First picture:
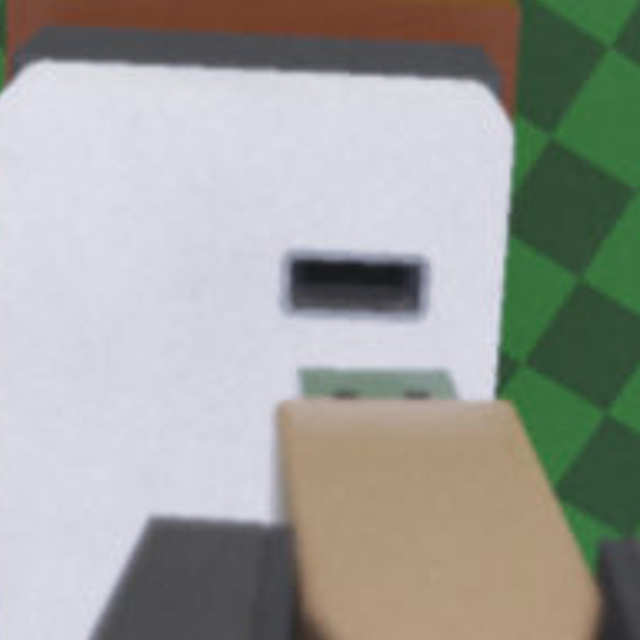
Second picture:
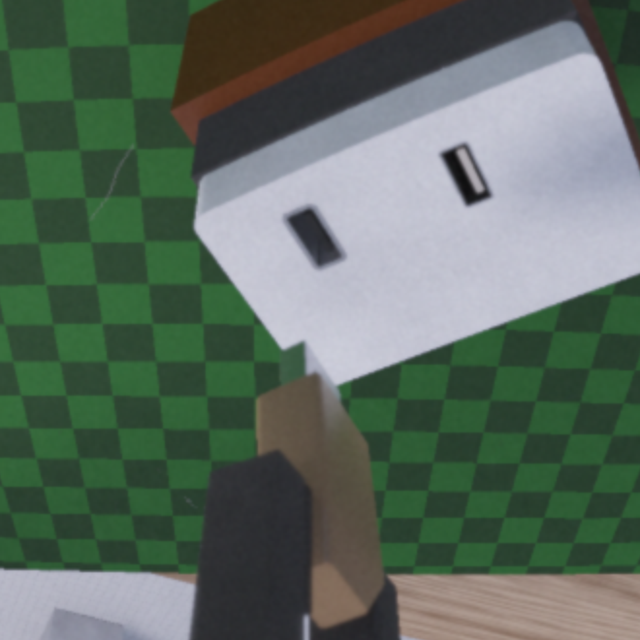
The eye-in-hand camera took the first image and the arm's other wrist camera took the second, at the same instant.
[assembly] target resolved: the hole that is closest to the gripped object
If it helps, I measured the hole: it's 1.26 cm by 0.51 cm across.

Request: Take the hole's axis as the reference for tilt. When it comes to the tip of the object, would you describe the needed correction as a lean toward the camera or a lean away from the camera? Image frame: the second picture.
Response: Toward
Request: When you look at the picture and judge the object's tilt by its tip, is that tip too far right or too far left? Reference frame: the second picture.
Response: The tip is too far left.
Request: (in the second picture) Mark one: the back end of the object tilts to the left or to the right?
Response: right
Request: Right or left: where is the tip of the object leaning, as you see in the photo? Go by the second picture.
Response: left
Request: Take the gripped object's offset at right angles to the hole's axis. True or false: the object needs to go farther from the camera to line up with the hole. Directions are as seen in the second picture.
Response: False
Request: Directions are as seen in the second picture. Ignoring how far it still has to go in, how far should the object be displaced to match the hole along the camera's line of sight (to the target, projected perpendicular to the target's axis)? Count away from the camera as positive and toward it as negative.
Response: -0.7 mm
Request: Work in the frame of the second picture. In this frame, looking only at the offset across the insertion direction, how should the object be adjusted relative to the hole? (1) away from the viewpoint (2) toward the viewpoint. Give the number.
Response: 2
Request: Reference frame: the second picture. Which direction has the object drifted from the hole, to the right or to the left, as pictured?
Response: It has drifted to the left.
